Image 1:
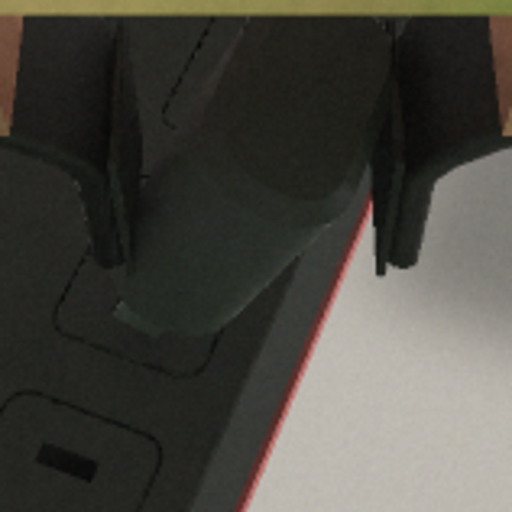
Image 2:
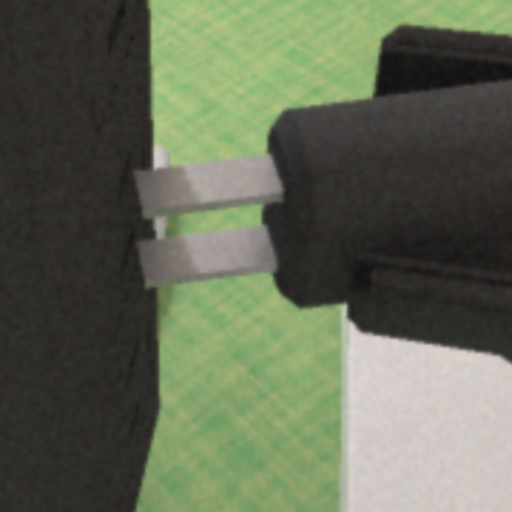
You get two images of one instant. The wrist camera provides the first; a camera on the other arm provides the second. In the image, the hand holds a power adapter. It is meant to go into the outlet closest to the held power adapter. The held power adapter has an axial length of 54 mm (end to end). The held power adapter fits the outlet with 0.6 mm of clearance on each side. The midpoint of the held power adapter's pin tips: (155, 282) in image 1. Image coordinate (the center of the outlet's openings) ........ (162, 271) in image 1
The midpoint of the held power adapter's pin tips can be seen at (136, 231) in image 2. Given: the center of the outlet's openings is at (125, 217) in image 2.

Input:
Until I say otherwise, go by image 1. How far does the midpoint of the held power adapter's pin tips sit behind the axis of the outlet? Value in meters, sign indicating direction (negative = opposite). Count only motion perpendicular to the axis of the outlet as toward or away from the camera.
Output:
-0.002
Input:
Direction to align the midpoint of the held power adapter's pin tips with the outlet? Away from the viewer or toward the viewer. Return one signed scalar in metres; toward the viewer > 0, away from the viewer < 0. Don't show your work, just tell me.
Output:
-0.002
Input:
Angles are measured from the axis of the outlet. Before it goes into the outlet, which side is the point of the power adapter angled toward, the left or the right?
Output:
It's angled toward the left.
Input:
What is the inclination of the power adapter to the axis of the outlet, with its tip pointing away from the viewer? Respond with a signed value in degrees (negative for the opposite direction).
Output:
11
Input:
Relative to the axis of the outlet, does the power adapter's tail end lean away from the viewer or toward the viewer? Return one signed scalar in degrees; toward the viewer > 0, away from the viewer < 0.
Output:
11
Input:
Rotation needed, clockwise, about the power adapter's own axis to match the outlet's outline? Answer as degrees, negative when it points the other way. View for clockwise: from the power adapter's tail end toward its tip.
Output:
1
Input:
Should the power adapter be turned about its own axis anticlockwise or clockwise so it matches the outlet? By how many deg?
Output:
1° clockwise
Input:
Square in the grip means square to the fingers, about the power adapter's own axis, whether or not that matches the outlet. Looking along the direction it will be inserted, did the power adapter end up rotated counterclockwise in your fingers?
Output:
No
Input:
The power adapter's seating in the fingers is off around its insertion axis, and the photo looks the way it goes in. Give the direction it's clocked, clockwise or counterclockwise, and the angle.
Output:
clockwise, 22°
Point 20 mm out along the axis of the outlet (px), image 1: (151, 188)
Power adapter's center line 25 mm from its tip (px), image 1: (215, 209)
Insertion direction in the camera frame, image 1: [0.00, 0.50, 0.87]
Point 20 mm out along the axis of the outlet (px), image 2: (296, 242)
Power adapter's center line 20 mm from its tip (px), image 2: (300, 209)
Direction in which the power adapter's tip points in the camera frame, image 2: [-0.99, 0.13, -0.02]
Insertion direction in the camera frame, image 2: [-0.96, -0.12, 0.26]
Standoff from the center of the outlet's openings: 0.001 m
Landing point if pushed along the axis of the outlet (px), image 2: (126, 229)
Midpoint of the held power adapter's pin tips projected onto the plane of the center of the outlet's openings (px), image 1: (156, 287)
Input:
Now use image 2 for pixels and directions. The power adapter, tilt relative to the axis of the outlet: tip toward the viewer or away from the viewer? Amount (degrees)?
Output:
15° toward
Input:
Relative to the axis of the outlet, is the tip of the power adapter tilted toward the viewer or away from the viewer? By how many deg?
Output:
15° toward
